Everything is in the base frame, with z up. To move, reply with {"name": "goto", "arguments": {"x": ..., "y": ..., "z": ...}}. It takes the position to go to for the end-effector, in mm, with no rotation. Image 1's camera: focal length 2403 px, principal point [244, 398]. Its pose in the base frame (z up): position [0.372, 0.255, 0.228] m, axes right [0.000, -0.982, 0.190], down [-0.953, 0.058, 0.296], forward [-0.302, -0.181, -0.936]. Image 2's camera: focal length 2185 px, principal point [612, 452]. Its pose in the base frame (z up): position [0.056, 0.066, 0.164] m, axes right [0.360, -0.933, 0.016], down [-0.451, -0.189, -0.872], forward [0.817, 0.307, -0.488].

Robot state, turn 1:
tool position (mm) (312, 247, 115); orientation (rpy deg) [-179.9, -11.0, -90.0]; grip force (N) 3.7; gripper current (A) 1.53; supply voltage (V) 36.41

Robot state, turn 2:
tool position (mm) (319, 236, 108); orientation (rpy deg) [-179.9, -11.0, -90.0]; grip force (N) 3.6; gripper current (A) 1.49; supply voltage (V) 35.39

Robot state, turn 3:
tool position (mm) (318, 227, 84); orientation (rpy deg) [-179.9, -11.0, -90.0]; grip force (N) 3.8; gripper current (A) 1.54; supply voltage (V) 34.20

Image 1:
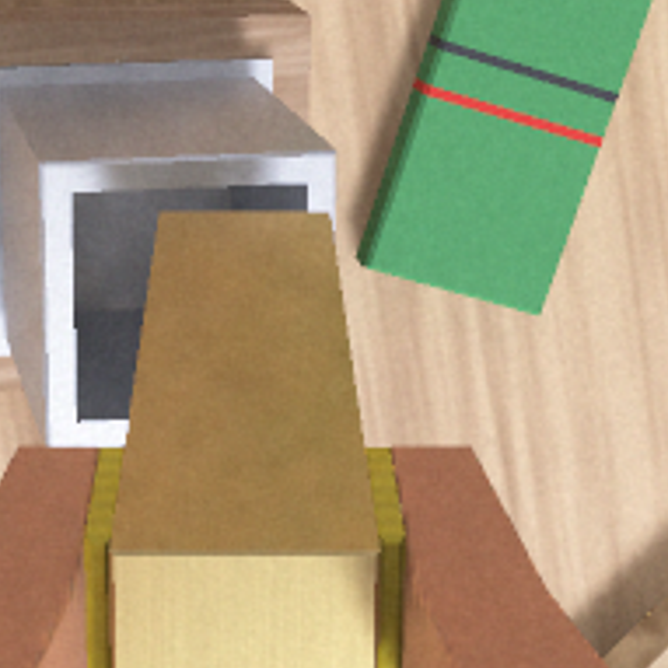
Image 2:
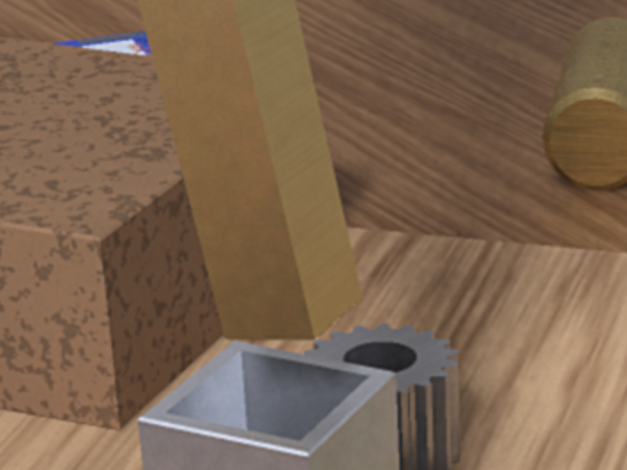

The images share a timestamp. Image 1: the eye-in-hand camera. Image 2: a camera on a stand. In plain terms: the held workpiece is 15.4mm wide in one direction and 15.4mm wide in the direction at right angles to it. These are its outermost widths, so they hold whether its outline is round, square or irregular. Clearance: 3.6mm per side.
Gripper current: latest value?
1.54 A

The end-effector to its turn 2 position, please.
{"name": "goto", "arguments": {"x": 319, "y": 236, "z": 108}}
